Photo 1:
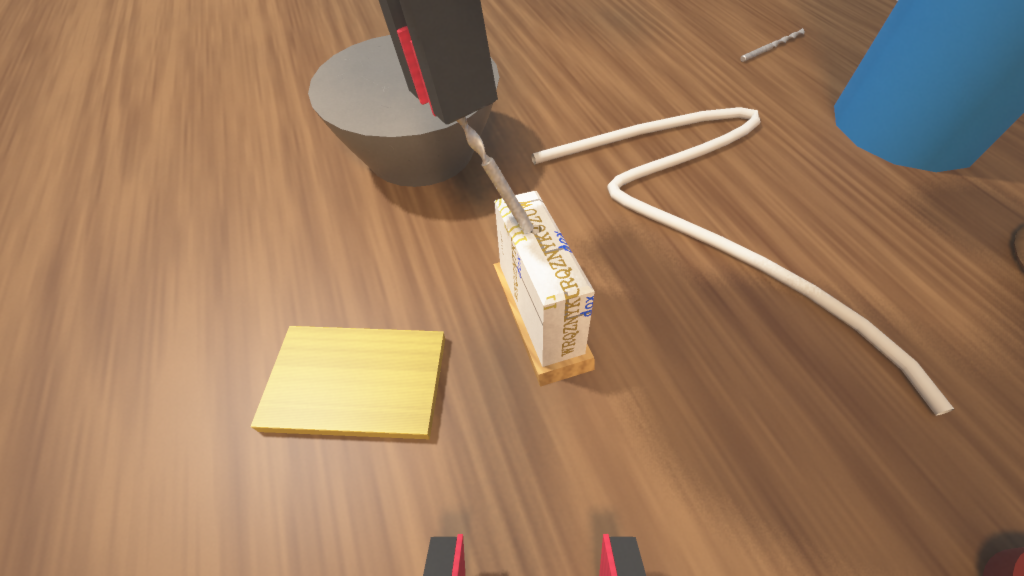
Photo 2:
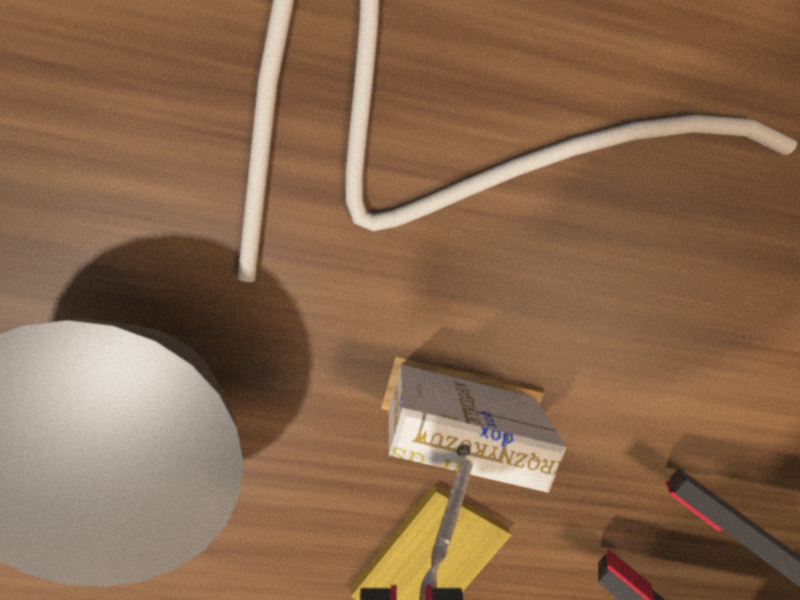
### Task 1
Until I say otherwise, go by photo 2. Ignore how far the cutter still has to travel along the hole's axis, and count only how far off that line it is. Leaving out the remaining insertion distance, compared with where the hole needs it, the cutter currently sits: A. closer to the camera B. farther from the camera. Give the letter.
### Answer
B
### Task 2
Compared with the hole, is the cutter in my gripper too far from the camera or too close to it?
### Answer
It's too far from the camera.
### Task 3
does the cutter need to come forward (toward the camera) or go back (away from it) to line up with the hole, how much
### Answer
forward, 3.1 mm
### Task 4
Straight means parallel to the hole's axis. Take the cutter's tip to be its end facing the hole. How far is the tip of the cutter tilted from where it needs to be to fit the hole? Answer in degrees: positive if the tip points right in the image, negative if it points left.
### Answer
+24°
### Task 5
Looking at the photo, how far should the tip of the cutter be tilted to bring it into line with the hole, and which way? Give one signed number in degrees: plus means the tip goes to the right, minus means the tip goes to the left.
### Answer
-24°
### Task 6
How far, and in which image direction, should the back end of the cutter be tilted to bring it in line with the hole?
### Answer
24° to the right
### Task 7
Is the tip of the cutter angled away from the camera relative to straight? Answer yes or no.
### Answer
no
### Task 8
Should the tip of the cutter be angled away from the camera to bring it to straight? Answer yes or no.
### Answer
yes
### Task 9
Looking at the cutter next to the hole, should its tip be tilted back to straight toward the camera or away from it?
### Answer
Its tip should be tilted back away from the camera.
